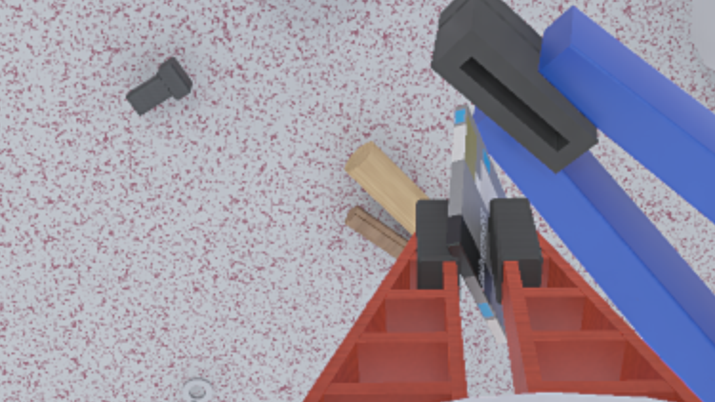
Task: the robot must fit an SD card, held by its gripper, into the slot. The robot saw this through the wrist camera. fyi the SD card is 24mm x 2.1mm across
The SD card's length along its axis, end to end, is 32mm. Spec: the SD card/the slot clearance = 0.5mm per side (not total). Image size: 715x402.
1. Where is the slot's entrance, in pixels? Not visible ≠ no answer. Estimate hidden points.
(515, 105)
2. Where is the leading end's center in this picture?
(483, 156)
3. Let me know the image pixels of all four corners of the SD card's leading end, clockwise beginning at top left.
(455, 106), (467, 103), (508, 202), (498, 204)
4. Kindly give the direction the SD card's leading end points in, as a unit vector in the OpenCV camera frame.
[0.10, -0.71, 0.70]
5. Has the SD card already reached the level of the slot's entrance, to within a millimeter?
No
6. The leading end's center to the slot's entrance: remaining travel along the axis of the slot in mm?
7.7 mm
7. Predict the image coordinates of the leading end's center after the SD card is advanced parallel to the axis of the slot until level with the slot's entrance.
(485, 132)
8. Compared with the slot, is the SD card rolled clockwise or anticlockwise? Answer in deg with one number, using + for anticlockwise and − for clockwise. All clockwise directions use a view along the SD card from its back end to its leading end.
-27.6
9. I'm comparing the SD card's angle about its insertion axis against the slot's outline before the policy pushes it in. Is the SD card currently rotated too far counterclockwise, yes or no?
No.
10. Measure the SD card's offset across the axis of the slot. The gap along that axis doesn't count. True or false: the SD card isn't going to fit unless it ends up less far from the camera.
True
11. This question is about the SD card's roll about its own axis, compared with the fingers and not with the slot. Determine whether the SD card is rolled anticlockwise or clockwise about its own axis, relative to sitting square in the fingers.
Anticlockwise
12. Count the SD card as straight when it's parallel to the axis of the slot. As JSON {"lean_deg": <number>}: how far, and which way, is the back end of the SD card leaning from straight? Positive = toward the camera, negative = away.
{"lean_deg": -6.2}
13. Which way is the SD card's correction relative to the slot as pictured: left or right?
Right
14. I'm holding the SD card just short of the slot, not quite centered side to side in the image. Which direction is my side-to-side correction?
Rightward.
